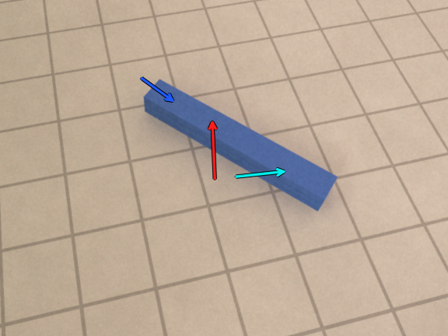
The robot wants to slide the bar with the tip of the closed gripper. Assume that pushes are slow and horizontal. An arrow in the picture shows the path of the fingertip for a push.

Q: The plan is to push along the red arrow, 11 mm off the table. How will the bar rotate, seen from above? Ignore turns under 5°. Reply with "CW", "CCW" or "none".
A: CW

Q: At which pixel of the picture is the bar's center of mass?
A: [234, 141]

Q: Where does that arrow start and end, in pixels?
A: From [214, 178] to [212, 122]
